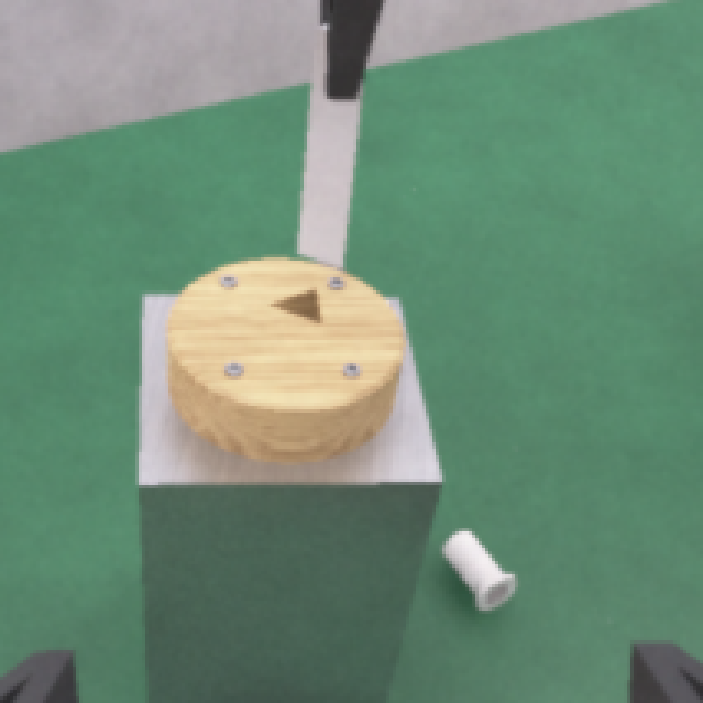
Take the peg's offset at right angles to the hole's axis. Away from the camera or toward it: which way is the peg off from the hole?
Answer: away
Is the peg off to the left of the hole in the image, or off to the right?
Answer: It's off to the right.
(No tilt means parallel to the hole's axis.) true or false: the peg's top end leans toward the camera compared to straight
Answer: false
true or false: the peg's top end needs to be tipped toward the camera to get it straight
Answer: true
